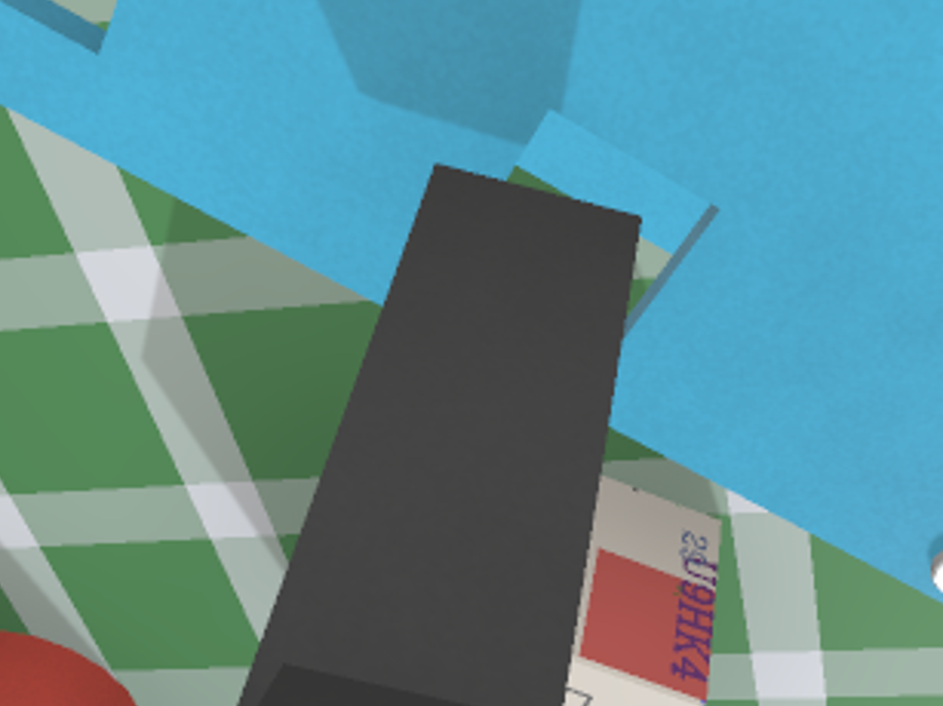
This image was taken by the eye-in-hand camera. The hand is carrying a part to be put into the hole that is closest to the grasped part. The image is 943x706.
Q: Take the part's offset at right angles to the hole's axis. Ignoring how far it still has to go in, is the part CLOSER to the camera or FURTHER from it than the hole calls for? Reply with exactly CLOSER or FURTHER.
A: CLOSER
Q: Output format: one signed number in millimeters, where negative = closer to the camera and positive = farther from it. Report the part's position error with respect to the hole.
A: -1.0
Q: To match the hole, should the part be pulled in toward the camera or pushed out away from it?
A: Pushed out
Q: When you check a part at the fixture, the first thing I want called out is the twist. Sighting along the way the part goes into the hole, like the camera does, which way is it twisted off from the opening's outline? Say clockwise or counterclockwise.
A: counterclockwise
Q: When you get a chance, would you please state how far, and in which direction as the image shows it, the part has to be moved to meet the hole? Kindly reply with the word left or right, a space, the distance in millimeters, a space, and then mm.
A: right 5.0 mm
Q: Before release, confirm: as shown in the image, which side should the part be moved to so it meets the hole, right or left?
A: Right
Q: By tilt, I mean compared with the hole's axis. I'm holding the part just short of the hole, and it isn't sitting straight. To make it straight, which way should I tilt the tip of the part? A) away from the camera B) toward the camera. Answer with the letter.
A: A
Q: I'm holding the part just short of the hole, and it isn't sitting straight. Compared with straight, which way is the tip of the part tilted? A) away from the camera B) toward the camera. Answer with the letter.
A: B
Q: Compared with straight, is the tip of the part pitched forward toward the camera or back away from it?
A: The tip is pitched forward toward the camera.
